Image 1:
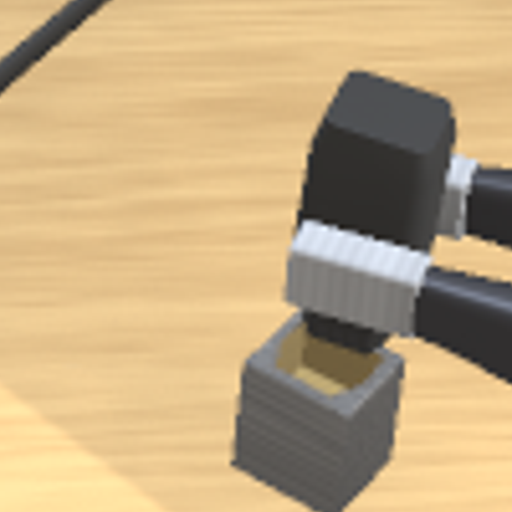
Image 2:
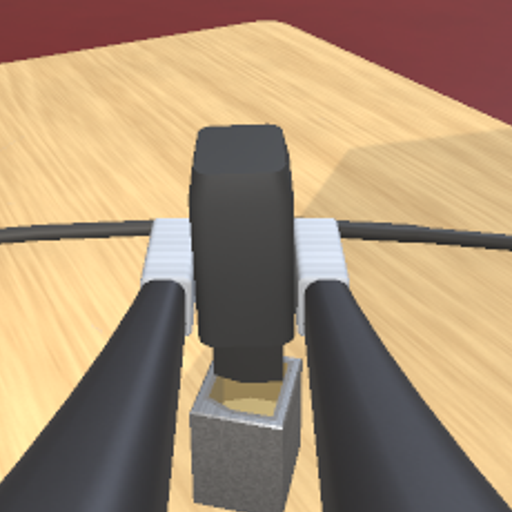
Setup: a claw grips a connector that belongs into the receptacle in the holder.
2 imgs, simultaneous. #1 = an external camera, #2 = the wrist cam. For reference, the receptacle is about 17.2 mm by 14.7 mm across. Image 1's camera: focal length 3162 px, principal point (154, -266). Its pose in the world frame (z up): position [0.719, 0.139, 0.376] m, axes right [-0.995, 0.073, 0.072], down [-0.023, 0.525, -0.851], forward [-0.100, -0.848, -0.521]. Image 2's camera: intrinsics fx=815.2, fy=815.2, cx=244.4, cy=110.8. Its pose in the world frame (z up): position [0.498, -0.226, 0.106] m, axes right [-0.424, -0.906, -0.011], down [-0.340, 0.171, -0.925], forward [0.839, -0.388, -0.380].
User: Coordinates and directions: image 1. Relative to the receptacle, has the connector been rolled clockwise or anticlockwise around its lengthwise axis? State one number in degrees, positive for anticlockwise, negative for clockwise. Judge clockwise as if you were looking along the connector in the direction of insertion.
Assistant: 14
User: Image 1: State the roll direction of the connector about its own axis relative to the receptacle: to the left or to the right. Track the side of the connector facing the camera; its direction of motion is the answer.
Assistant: Right
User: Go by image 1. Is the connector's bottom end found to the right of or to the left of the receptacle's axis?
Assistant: Right
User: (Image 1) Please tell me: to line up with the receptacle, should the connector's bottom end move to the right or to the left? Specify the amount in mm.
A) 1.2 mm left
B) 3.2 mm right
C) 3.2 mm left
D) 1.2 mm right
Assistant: C
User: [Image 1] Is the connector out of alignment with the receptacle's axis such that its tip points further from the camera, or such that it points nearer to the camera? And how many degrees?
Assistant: Further, 2°
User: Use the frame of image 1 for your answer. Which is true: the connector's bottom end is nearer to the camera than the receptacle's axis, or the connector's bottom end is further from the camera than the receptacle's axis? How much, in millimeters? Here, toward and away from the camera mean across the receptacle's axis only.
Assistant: Nearer, 0.5 mm
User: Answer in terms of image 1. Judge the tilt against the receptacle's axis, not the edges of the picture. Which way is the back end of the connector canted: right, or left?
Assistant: It's canted right.
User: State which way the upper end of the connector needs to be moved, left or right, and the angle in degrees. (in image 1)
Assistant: Left, 2 degrees
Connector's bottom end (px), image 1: (348, 320)
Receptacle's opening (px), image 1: (325, 359)
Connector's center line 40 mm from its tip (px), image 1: (381, 153)
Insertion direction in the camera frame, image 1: [-0.07, 0.85, 0.52]
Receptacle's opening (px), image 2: (248, 383)
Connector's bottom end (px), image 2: (248, 355)
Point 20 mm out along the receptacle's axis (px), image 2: (247, 308)
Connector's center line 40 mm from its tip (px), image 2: (241, 192)
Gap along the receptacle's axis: 10.4 mm
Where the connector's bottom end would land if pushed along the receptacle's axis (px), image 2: (249, 394)
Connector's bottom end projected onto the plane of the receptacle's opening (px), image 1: (342, 364)
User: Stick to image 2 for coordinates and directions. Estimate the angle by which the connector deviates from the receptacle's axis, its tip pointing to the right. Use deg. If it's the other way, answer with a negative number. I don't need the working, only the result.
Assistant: 1
